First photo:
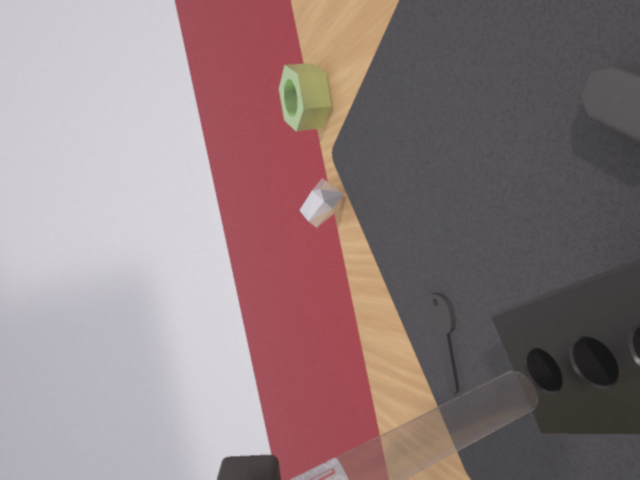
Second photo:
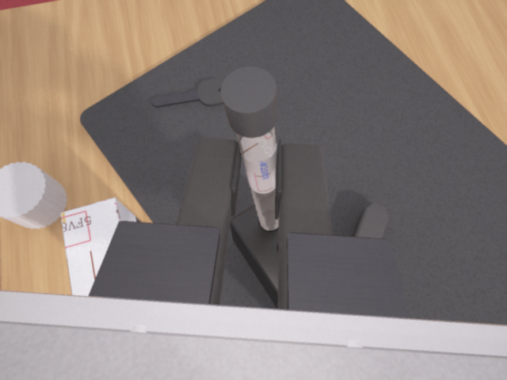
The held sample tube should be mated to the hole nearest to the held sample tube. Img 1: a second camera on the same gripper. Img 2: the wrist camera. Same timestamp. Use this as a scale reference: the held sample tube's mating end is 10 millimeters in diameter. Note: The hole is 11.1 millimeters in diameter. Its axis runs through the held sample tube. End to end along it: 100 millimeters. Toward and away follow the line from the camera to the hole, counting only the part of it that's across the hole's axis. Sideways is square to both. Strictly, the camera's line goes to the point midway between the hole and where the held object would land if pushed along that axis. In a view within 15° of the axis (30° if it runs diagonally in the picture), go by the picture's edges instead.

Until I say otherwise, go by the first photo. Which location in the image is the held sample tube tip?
(523, 389)

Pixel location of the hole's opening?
(542, 370)

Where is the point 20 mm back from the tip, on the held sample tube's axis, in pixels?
(457, 423)

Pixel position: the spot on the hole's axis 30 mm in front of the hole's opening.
(448, 410)

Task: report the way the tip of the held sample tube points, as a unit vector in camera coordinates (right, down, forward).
[0.90, -0.29, 0.32]

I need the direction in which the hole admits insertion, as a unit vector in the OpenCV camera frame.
[0.90, -0.20, 0.38]

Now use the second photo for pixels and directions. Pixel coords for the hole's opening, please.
(270, 220)

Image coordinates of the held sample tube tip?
(270, 220)

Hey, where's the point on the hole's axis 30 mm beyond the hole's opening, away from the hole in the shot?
(274, 201)

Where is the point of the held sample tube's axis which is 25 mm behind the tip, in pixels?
(267, 203)

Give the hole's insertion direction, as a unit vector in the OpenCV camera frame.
[-0.02, 0.34, 0.94]

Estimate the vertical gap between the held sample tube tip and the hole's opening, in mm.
9

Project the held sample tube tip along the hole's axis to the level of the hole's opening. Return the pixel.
(269, 225)

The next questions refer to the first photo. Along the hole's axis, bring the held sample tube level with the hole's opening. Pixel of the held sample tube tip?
(550, 377)

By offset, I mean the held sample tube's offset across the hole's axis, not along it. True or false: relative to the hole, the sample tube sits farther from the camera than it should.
False

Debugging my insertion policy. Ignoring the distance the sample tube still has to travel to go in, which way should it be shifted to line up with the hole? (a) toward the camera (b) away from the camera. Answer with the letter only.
b

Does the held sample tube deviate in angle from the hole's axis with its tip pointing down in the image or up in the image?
up

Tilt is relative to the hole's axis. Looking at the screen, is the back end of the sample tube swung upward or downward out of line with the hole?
downward

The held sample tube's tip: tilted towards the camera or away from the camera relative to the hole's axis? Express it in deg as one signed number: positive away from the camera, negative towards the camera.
-5

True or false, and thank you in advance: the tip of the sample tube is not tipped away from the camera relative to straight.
True

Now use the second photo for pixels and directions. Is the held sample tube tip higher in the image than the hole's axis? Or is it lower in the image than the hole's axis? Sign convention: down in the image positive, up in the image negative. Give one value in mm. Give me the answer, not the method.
3

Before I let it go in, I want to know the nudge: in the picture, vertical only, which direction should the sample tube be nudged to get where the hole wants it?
Up

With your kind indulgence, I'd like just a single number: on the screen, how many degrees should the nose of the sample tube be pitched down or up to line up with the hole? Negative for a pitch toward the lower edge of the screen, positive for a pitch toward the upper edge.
+2°

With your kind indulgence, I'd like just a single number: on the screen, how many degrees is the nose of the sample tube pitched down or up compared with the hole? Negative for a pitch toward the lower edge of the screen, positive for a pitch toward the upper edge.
-2°
